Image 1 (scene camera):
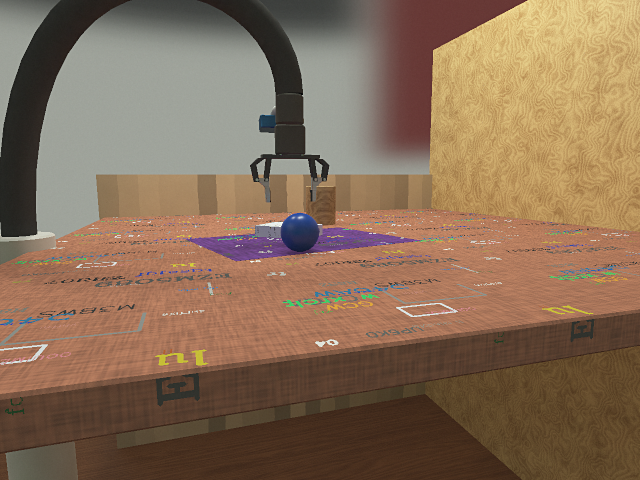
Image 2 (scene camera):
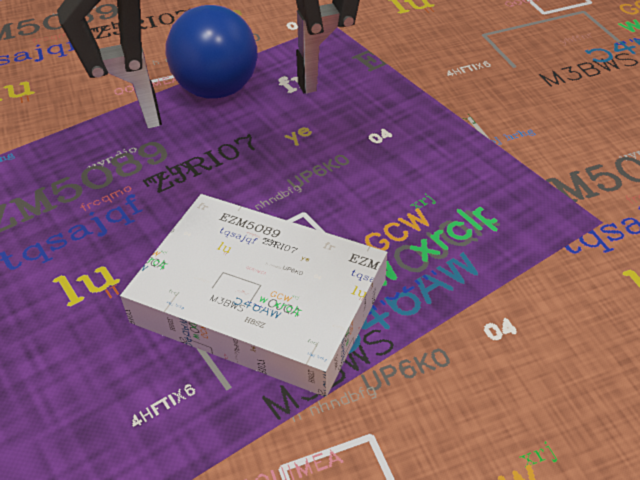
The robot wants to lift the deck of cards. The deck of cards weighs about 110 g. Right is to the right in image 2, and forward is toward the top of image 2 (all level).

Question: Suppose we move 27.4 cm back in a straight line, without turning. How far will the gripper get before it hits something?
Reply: About 22.0 cm
